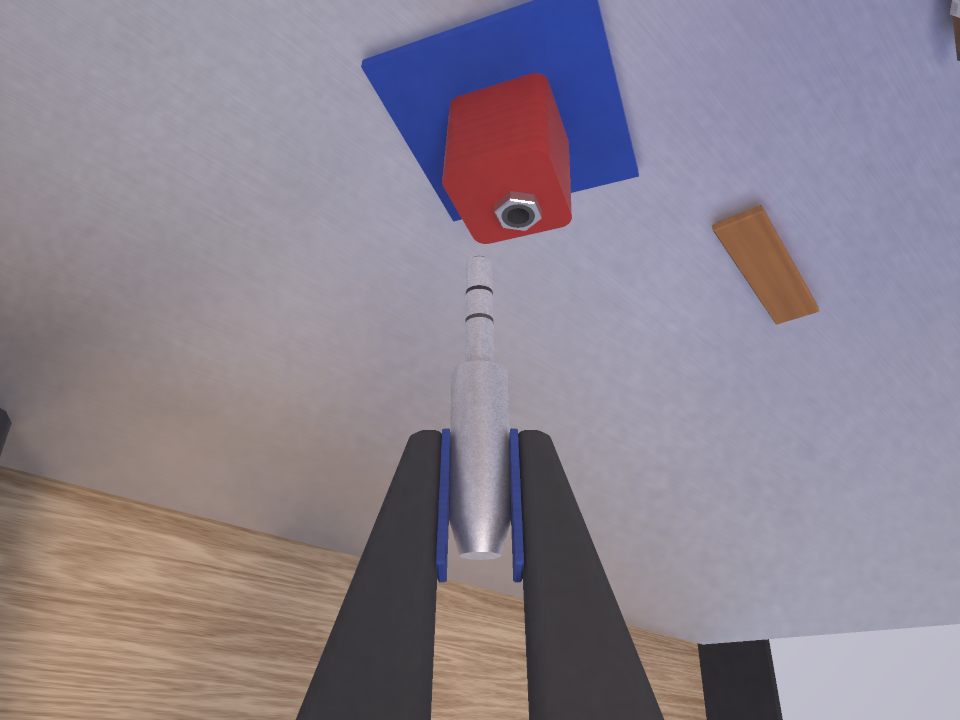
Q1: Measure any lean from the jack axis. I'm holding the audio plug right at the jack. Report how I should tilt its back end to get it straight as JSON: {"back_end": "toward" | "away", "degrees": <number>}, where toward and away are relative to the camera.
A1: {"back_end": "toward", "degrees": 3.9}

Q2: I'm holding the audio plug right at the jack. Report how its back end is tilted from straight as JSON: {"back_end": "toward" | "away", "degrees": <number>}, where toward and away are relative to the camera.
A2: {"back_end": "away", "degrees": 3.9}

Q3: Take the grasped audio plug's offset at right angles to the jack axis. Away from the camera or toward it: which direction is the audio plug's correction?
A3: Away from the camera.

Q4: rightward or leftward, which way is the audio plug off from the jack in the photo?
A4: leftward

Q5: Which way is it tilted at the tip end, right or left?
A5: left

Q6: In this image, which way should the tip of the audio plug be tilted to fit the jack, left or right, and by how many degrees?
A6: Right, 2.5 degrees
